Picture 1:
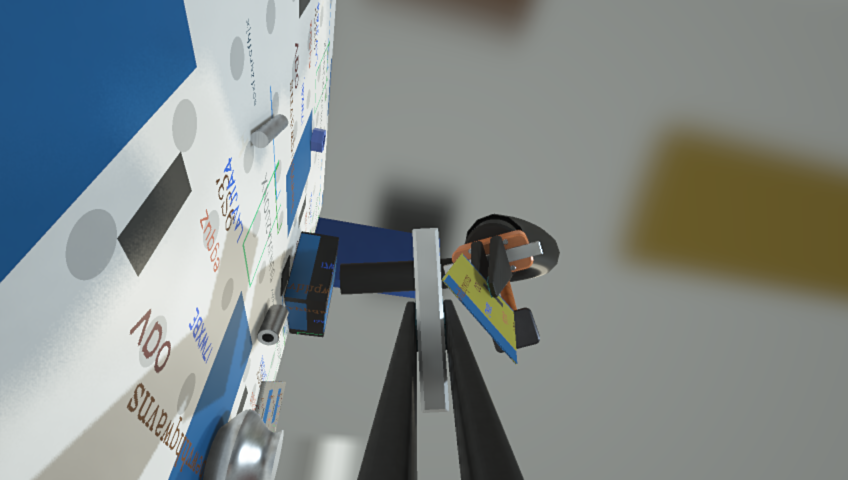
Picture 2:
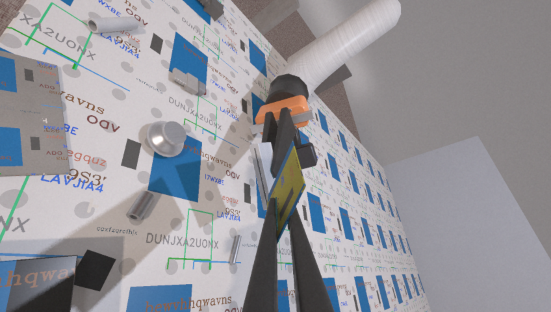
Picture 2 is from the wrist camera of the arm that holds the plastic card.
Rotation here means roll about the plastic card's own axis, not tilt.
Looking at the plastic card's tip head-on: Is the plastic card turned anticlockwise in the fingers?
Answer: Yes
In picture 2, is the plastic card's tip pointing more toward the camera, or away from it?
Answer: Away
